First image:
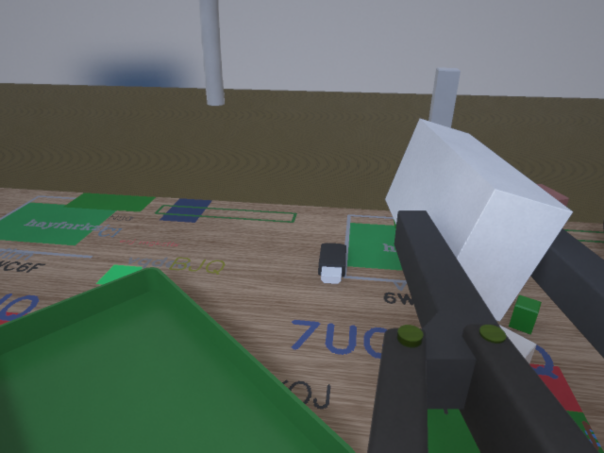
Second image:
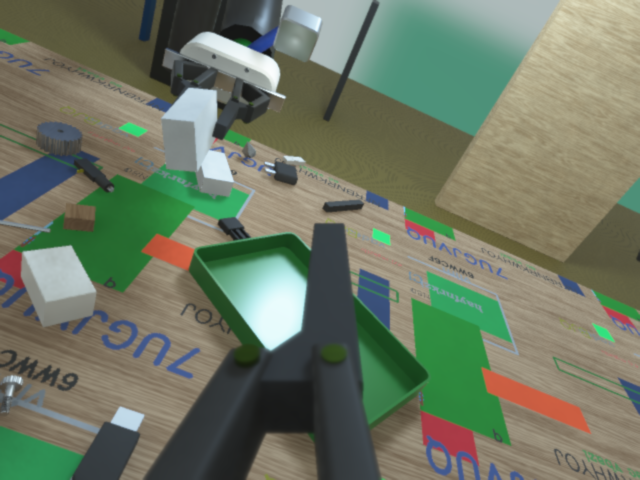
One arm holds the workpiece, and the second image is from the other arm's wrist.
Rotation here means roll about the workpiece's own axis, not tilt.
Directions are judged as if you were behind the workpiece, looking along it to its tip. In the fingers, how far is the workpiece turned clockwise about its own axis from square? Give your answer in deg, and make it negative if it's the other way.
+17
